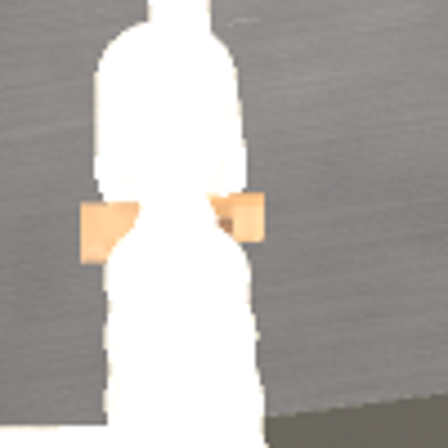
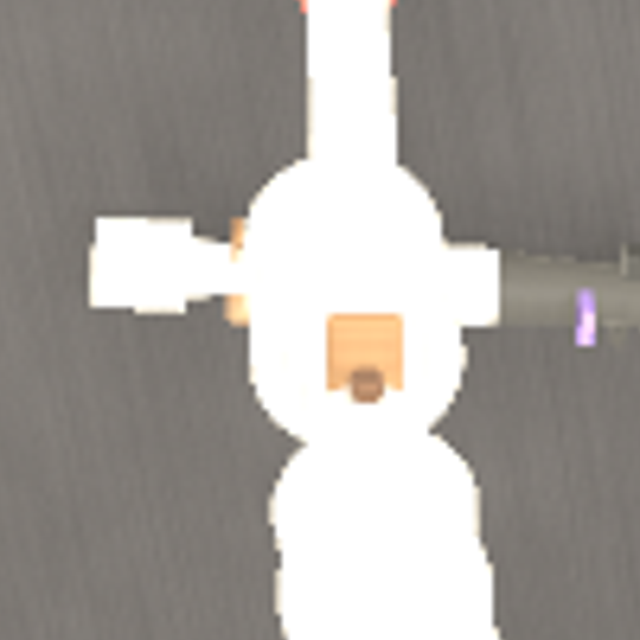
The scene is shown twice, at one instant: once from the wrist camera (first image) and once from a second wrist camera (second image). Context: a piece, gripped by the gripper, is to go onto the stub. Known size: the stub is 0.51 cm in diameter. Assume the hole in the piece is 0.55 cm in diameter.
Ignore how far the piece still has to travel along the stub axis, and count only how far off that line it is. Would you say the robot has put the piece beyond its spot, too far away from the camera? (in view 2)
Yes

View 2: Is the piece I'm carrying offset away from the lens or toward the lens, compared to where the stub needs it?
It's offset away from the lens.

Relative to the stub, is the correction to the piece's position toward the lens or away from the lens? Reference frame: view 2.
Toward the lens

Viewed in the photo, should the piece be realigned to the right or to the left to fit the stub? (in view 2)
Right

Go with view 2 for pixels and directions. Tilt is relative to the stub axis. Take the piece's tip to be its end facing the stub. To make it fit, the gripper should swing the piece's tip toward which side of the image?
Right

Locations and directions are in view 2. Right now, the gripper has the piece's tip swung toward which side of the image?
Left
